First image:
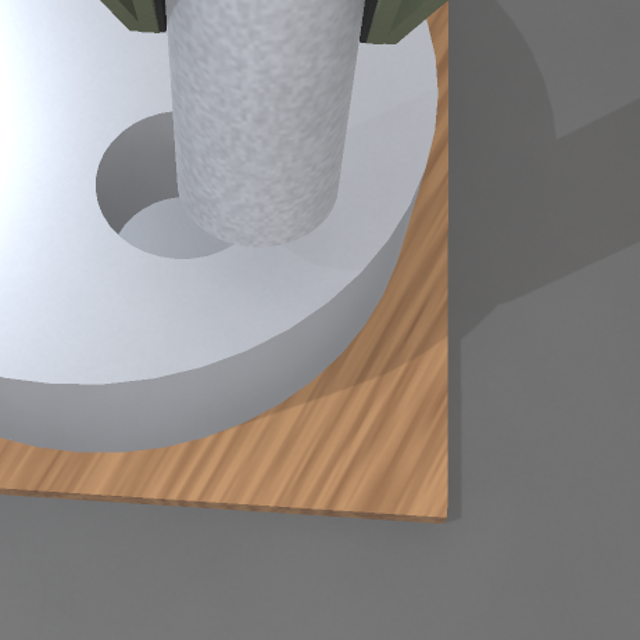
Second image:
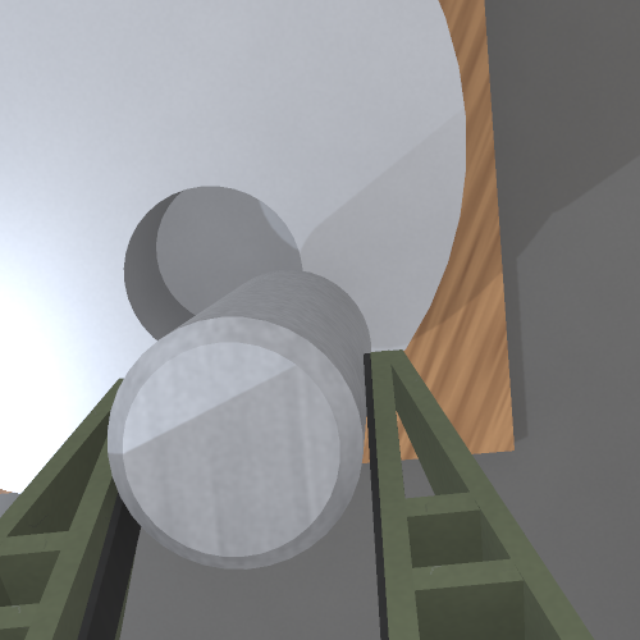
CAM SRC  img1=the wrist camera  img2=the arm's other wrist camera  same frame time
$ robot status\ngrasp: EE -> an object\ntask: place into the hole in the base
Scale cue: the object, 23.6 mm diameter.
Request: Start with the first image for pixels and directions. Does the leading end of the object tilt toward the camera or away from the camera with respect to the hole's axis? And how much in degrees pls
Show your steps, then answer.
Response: Leading end at (257,192)
30 mm back along its center line: (264,17)
If it were straight, that would be at (266,36)
The difference has a component of 20.9 px away from the camera
At about 6.67 px/mm, that's 20.9 / 6.67 = 3.1 mm
Its rear end leans asin(3.1 / 30) = 6° that way, so its leading end points toward the camera
=> toward, 6°
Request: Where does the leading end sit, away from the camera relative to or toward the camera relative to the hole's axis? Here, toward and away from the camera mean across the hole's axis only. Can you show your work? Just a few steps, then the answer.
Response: The first image: leading end at (257,192), hole at (182,183)
The second image: leading end at (291,348), hole at (213,275)
Let g be the gap along the axis, d the offset away from the first image's camera, and s the offset to the right in the first image
s ≈ 11.6 mm
In the first image it looks -1.8 mm out along the axis: 0.6 g + 0.8 d - 0.05 s = -1.8
In the second image it looks 1.1 mm out along the axis: 0.25 g - 0.63 d - 0.74 s = 1.1
Solving: g = 12.1 mm, d = -10.6 mm
=> toward
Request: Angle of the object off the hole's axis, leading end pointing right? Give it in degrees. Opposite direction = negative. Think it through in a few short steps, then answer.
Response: Leading end at (257,192)
30 mm back along its center line: (264,17)
If it were straight, that would be at (266,36)
The difference has a component of 1.7 px left
At about 8.29 px/mm, that's 1.7 / 8.29 = 0.2 mm
Its rear end leans asin(0.2 / 30) = 0° that way
=> 0
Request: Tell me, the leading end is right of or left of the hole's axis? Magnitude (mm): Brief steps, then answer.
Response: Leading end at (257,192), hole at (182,183)
Gap along the axis ≈ 12.2 mm
Pushed straight in, it lands at (255,239)
Its miss has a component of 72.0 px right
Scale that way ≈ 6.18 px/mm
Offset = 72.0 / 6.18 = 11.7 mm
=> right, 11.7 mm
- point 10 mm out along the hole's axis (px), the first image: (180,142)
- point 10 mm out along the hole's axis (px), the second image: (202,288)
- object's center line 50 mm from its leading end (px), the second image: (236,440)
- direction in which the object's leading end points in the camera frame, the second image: [0.04, -0.08, 1.00]
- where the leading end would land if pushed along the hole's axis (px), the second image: (297,327)
